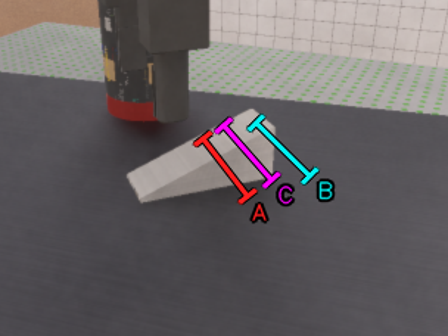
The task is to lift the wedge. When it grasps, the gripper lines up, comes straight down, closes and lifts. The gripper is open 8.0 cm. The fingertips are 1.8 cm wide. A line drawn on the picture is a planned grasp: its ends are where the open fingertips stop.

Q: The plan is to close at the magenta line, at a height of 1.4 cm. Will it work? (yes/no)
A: yes
